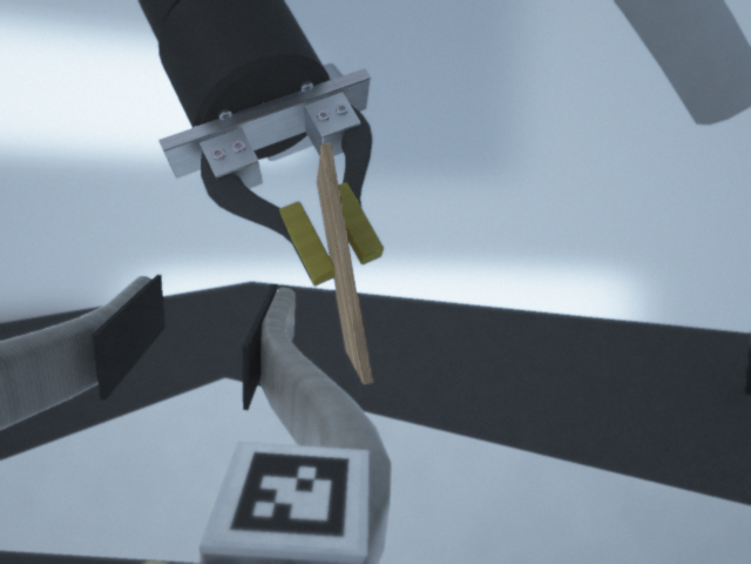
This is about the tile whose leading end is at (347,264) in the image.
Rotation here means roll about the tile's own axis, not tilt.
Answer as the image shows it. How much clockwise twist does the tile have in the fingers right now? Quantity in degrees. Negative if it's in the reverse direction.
14

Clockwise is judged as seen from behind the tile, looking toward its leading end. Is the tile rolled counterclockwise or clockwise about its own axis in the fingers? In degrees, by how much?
counterclockwise, 14 deg

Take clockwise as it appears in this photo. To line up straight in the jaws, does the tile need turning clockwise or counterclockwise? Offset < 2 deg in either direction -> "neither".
counterclockwise
